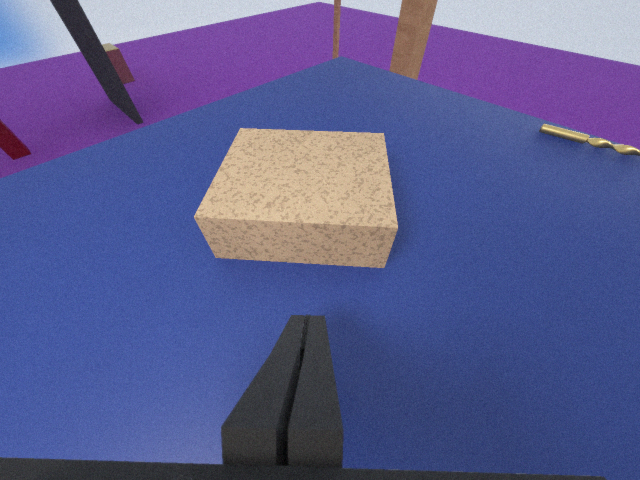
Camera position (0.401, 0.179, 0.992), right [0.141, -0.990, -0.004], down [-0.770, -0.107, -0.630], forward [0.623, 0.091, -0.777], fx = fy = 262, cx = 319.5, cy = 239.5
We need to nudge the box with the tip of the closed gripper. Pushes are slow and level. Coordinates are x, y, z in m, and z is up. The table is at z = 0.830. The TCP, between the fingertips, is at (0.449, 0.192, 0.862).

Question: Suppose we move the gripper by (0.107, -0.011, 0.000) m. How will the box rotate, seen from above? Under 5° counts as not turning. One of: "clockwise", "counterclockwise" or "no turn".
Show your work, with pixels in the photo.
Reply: The push goes from (308, 326) to (346, 189).
In the photo, it goes mostly up.
The center of mass is at (305, 191). Projected to the push's height, it's at (304, 181).
The push's line passes right of the center of mass.
Pushing up, right of the center of mass, turns it counterclockwise.
Answer: counterclockwise

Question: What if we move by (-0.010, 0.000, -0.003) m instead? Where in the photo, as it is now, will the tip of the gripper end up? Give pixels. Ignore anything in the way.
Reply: (304, 348)

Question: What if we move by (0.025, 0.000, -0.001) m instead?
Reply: (315, 283)

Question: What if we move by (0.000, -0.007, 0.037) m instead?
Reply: (322, 294)

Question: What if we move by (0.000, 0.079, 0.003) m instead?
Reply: (157, 304)

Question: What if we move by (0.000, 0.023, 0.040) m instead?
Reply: (245, 280)
